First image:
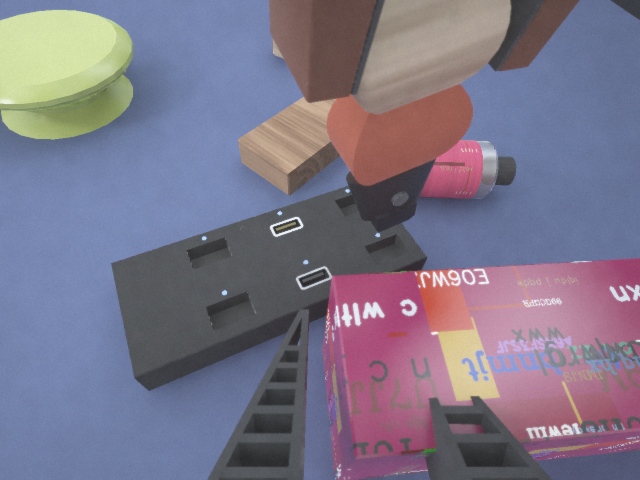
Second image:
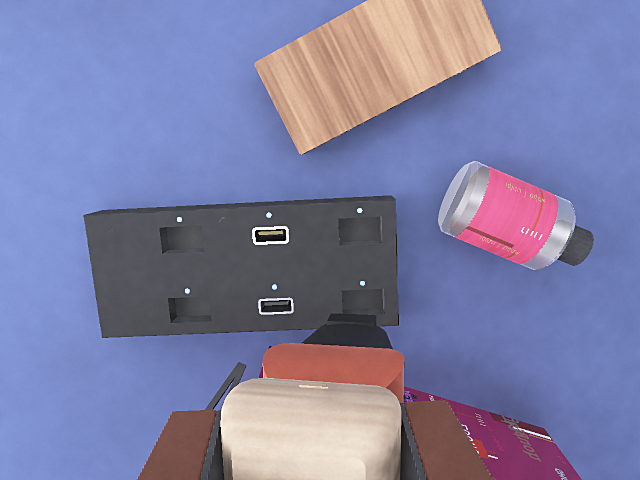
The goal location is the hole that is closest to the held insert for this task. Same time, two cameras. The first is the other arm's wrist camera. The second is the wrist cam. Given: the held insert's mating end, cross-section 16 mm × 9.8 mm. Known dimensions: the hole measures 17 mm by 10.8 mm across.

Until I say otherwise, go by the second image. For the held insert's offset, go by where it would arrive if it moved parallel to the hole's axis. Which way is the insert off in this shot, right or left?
It's off to the left.

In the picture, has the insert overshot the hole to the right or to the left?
It has overshot to the left.

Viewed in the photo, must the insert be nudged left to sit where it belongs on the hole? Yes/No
No

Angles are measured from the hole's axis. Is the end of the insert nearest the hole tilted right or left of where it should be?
right

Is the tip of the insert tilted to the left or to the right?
The tip is tilted to the right.
